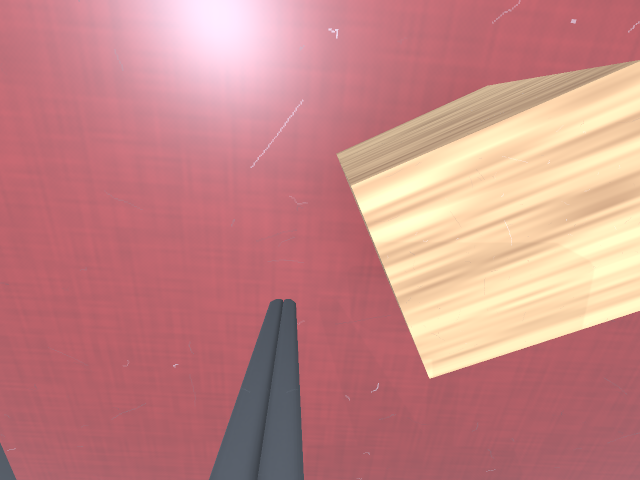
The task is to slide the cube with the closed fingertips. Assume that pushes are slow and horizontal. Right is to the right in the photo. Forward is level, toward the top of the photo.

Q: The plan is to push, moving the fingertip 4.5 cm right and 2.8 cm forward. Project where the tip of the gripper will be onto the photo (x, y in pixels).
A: (433, 226)

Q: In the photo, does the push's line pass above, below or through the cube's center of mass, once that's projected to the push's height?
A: Above it

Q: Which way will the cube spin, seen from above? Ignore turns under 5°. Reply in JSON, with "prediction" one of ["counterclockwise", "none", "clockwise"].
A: {"prediction": "clockwise"}

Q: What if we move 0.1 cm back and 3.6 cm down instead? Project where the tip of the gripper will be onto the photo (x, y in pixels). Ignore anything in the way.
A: (292, 260)

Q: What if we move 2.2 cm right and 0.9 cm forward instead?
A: (353, 281)

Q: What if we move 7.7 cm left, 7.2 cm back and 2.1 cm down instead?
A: (131, 411)

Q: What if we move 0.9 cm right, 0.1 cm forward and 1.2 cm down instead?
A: (311, 285)

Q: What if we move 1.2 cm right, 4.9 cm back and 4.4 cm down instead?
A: (319, 339)

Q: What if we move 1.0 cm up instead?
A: (280, 326)

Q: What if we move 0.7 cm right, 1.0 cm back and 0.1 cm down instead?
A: (307, 329)
